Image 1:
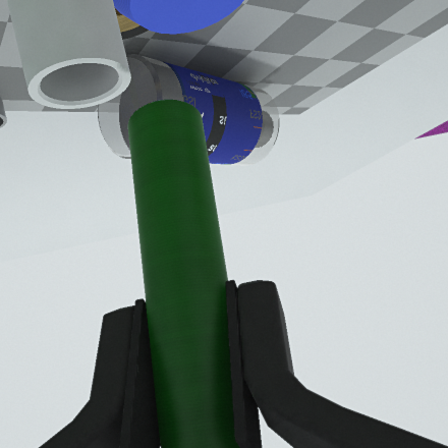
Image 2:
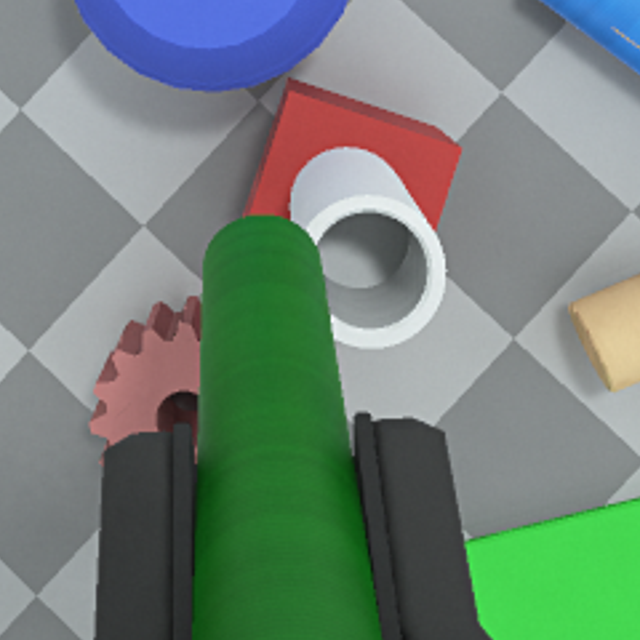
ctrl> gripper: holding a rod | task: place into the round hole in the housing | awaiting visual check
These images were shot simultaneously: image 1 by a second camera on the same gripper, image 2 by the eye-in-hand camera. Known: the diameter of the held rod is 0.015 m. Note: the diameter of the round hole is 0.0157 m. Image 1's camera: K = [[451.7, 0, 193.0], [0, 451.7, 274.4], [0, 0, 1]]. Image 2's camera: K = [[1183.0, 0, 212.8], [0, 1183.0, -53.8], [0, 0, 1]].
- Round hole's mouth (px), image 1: (81,85)
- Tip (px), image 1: (164,122)
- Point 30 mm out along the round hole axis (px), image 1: (115,230)
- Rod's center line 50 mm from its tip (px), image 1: (197,372)
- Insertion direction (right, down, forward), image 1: [-0.23, -0.97, 0.02]
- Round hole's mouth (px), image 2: (369,271)
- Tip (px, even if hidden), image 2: (261,265)
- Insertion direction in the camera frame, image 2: [0.05, 0.04, 1.00]
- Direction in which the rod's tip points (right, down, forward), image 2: [0.01, -0.26, 0.97]
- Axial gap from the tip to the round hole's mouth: 11 mm
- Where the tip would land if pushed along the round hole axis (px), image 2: (263,246)
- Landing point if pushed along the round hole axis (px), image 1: (152,70)

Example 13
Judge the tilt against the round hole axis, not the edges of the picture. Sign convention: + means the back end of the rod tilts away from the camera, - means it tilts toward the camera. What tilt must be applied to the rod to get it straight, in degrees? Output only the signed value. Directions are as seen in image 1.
+16

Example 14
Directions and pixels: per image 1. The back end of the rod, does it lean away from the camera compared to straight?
No

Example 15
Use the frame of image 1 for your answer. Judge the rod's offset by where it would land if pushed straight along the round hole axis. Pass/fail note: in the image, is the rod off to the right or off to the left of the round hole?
Off to the right

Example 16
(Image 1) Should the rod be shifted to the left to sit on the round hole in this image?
Yes

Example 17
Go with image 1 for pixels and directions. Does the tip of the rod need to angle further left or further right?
Further left

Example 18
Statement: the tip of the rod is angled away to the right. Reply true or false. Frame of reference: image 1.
true

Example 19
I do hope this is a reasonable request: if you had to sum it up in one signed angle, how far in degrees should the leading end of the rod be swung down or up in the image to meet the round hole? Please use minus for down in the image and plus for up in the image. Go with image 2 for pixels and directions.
-17°

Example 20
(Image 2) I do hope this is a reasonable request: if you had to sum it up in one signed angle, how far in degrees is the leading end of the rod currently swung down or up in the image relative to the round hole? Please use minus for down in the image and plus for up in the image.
+17°
